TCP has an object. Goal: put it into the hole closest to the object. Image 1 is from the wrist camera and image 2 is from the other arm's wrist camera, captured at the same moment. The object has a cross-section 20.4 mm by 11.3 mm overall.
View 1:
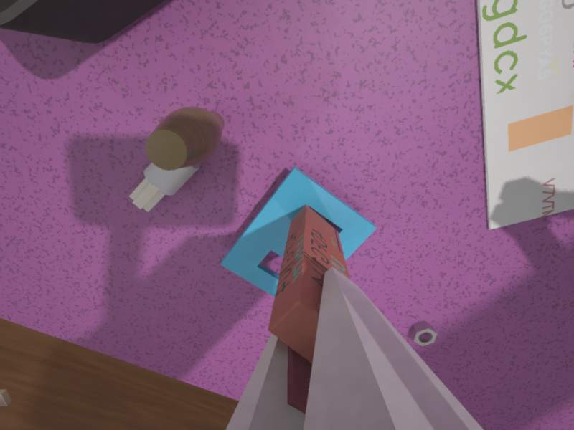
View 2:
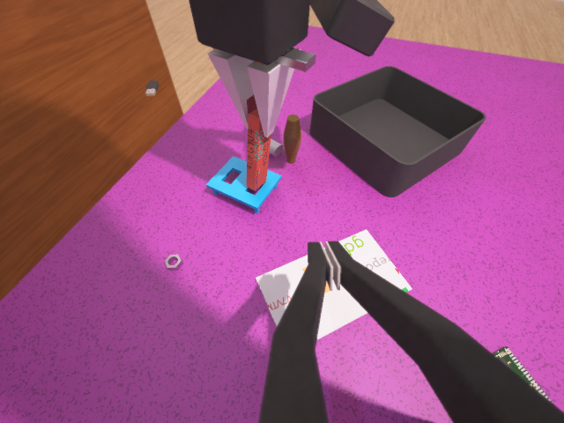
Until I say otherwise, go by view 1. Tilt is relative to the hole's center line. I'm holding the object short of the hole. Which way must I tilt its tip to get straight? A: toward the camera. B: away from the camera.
A
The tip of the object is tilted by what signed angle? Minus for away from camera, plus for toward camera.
-8°
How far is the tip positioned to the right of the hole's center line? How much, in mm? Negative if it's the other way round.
-1.5
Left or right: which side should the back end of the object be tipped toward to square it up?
Right
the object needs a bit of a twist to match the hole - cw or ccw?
ccw
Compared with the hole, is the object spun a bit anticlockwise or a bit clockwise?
clockwise
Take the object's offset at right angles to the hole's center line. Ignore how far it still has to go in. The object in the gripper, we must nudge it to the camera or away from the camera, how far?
Away from the camera, 1.5 mm.
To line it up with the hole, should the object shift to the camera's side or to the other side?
the other side
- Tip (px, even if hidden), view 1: (314, 226)
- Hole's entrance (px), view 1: (317, 226)
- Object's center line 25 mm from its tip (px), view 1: (314, 246)
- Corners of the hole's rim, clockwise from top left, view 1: (308, 205), (342, 229), (326, 247), (292, 224)
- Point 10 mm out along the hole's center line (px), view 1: (319, 236)
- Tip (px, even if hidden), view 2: (256, 183)
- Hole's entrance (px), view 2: (255, 186)
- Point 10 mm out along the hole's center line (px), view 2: (254, 179)
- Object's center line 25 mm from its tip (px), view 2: (257, 165)
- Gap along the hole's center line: 1.7 mm
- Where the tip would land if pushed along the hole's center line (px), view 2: (256, 184)
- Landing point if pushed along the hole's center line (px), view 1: (314, 224)
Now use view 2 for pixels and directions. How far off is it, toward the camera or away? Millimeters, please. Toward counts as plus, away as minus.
-1.7 mm
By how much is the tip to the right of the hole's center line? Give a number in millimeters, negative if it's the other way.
1.2
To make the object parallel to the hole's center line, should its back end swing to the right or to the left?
Left
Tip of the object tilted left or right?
Left
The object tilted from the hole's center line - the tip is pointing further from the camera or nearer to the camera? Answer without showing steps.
Nearer
